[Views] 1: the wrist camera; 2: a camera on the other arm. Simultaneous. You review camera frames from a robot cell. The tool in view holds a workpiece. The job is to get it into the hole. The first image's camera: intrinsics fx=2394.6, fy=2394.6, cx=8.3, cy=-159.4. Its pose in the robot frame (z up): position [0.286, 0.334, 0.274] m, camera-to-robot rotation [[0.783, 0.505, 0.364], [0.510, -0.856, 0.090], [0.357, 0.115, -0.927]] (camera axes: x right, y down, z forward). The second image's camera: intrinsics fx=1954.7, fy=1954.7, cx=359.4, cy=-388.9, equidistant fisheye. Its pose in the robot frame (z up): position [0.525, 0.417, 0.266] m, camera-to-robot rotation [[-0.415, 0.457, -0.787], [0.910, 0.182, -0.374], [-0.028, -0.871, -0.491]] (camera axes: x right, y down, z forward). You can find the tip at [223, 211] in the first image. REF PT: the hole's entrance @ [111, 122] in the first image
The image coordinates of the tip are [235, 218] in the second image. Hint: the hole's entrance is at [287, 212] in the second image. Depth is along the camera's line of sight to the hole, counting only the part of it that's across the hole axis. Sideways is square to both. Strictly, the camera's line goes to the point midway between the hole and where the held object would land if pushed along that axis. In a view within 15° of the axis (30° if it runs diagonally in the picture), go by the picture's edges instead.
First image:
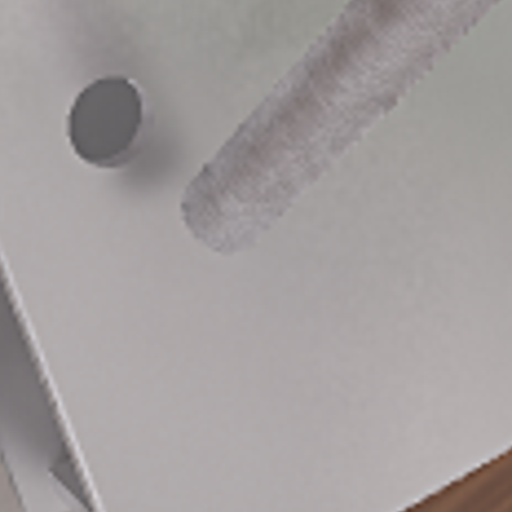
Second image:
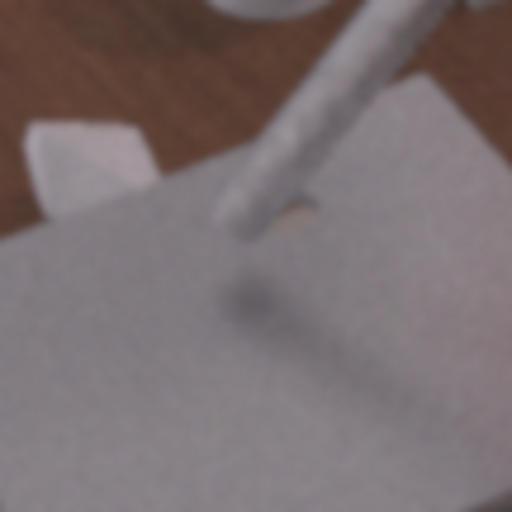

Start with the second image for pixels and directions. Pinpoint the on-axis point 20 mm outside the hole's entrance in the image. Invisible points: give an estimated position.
[278, 95]
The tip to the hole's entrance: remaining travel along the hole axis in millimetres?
8 mm
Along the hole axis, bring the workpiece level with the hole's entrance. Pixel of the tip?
[240, 260]
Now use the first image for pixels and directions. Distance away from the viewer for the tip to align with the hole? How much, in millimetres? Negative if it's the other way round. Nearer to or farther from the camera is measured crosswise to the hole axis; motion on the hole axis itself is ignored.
-10
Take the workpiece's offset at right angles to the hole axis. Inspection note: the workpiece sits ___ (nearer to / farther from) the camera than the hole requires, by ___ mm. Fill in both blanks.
Farther from, 10 mm
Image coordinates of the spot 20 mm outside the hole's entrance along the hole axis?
[212, 179]
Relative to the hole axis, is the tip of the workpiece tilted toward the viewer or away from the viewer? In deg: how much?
away, 23 degrees
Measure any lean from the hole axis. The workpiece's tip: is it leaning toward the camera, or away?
away
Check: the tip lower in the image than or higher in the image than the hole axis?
lower
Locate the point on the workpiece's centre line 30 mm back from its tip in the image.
[358, 69]
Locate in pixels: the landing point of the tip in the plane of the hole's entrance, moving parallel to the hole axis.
[185, 189]
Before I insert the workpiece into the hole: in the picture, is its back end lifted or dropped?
Lifted
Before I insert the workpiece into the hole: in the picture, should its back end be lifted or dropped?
Dropped
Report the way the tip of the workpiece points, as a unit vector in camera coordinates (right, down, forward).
[-0.26, 0.48, 0.84]
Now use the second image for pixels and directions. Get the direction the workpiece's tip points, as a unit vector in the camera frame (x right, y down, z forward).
[-0.55, 0.78, 0.30]
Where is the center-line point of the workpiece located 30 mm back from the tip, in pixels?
[377, 42]
